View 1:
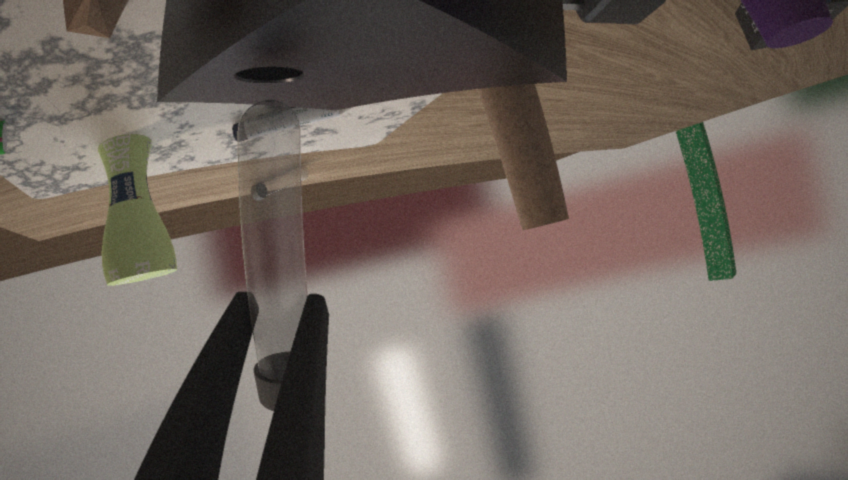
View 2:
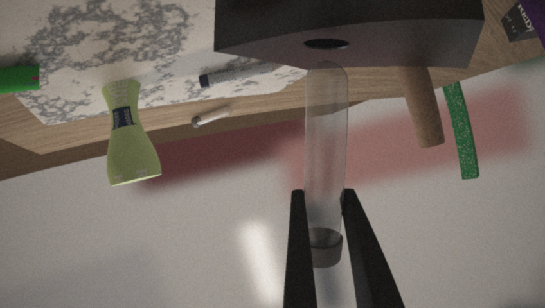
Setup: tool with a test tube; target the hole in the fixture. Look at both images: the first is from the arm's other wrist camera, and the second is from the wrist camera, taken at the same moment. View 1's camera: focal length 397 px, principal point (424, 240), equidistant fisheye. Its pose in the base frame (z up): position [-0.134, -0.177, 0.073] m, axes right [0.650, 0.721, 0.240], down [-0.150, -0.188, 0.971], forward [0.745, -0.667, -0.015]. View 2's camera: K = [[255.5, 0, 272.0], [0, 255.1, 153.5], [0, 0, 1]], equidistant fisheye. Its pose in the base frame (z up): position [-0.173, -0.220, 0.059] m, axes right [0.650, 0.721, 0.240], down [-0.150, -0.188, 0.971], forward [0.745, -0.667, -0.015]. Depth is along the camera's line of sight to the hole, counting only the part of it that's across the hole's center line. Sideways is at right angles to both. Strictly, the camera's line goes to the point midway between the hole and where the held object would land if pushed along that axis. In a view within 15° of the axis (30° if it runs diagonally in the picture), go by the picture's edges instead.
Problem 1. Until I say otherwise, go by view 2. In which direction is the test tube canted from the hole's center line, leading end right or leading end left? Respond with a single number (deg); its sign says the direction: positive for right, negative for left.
-0.1
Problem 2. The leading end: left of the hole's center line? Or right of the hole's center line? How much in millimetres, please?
0 mm
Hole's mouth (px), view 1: (269, 75)
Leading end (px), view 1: (269, 100)
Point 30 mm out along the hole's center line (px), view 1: (269, 192)
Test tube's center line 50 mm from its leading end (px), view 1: (277, 293)
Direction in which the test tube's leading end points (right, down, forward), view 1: [0.00, -0.98, -0.18]
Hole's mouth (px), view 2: (326, 44)
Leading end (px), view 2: (326, 61)
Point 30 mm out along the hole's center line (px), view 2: (326, 122)
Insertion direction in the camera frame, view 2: [0.00, -0.98, -0.18]
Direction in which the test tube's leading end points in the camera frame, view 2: [0.00, -0.98, -0.18]
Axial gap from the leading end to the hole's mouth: 7 mm
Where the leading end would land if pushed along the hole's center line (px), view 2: (326, 44)
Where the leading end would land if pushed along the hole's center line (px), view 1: (269, 75)
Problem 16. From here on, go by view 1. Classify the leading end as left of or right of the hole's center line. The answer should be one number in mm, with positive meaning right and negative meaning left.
0
